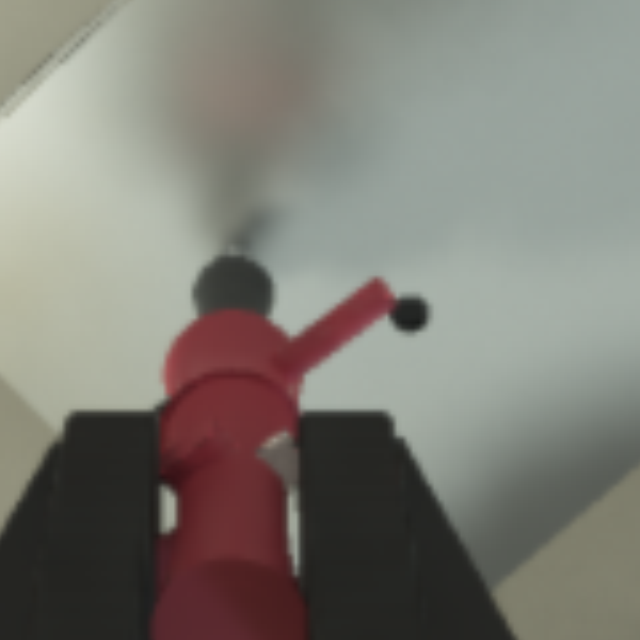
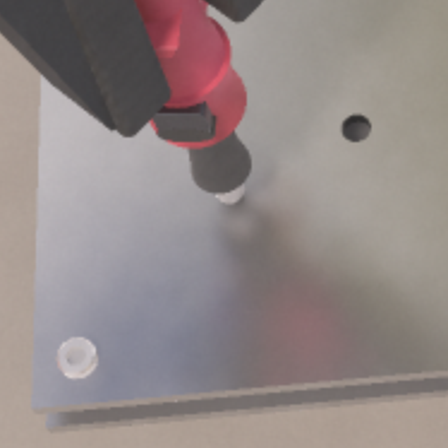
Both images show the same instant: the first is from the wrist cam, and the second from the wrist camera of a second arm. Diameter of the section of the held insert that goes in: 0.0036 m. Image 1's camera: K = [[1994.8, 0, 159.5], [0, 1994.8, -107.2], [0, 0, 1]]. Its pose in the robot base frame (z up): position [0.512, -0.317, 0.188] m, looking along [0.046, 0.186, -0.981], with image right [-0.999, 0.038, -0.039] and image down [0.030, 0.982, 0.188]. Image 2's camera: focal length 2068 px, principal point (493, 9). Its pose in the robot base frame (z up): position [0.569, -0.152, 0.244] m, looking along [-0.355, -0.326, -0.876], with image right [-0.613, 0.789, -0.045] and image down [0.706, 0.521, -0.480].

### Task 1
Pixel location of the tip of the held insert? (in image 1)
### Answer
(233, 264)
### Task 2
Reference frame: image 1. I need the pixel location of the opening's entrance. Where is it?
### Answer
(410, 314)
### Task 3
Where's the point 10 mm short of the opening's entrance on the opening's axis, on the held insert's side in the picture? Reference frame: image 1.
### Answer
(419, 358)
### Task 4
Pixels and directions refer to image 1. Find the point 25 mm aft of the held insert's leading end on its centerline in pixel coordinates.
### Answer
(233, 379)
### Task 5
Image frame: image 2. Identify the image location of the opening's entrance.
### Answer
(356, 128)
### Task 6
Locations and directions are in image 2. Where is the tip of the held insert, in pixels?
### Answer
(230, 190)
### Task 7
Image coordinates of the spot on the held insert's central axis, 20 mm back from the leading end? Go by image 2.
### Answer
(203, 119)
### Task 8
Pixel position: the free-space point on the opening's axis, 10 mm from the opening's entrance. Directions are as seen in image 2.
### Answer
(347, 92)
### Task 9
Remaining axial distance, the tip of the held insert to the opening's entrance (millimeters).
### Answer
2 mm
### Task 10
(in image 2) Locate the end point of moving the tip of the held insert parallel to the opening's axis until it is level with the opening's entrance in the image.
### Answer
(233, 197)
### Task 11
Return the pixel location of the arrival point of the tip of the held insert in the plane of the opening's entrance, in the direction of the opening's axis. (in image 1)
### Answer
(234, 255)
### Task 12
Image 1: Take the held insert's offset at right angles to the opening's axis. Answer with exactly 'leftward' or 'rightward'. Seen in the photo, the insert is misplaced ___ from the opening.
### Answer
leftward
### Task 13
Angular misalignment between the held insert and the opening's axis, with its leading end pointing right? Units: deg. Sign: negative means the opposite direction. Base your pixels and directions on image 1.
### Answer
0
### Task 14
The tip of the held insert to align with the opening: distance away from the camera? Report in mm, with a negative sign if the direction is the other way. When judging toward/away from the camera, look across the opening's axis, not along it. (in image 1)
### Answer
7
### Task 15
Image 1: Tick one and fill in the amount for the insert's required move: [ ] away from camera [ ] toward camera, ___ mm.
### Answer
Away from camera, 7 mm
